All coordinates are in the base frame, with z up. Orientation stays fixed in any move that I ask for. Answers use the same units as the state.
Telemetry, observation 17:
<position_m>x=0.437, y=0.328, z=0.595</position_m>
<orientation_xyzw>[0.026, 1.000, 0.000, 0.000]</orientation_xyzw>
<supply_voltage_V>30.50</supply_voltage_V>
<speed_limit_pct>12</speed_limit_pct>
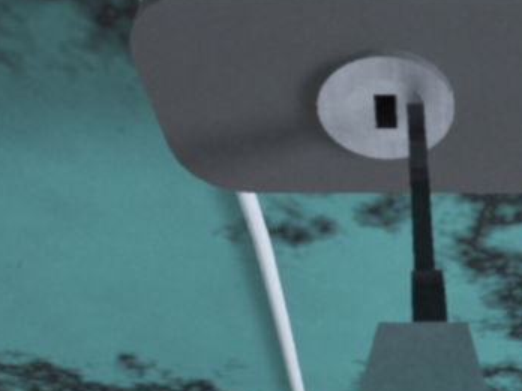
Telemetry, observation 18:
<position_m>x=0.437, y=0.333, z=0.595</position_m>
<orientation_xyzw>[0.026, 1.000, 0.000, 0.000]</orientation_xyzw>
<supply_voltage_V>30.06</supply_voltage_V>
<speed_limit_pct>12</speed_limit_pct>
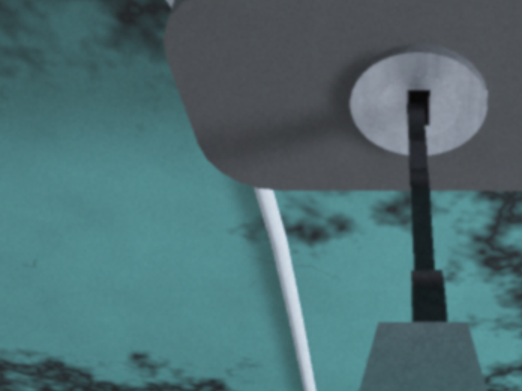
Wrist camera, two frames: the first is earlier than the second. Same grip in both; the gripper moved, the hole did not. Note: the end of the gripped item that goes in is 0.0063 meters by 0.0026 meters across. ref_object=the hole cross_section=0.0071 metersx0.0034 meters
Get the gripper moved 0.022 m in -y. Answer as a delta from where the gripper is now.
x=0.000, y=-0.022, z=0.000
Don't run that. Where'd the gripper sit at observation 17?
x=0.437, y=0.328, z=0.595
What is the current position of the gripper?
x=0.437, y=0.333, z=0.595
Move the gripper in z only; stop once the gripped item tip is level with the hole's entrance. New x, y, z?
x=0.437, y=0.333, z=0.595
